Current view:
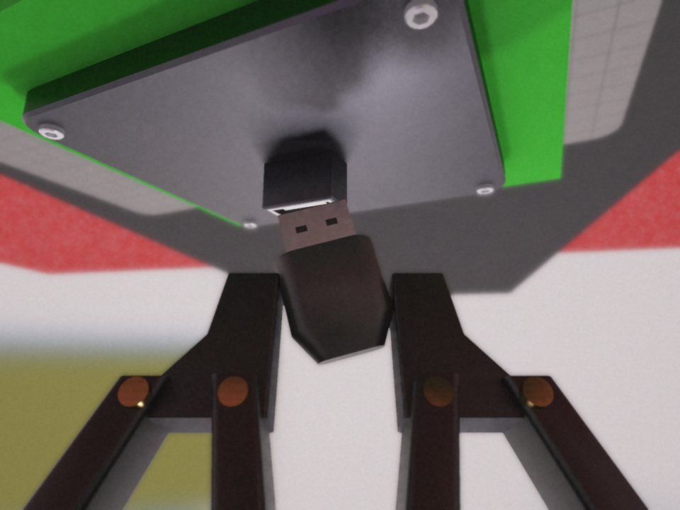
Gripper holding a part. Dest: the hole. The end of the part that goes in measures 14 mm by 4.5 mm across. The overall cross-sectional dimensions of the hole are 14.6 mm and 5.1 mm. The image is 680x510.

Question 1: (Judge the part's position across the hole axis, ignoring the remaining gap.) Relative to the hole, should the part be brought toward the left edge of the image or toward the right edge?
It should be brought toward the left edge.
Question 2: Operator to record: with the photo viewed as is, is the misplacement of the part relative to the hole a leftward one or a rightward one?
Rightward
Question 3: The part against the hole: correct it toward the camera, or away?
away
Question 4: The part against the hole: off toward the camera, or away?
toward the camera
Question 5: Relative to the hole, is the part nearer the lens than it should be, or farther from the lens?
Nearer
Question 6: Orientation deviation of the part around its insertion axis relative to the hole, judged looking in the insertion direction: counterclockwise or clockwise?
clockwise
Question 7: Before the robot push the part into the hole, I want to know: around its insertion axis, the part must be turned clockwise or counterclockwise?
Counterclockwise
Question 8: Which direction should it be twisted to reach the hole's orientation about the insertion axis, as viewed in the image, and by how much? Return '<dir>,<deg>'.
counterclockwise,25
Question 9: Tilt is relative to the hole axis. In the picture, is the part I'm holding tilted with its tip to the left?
Yes
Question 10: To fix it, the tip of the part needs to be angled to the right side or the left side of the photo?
It needs to be angled to the right side.
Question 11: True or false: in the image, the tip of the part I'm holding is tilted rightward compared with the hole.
False
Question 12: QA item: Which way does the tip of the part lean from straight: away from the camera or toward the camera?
The tip leans 8° away from the camera.
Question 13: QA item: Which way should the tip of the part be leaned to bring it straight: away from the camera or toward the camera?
The tip should be leaned 8° toward the camera.
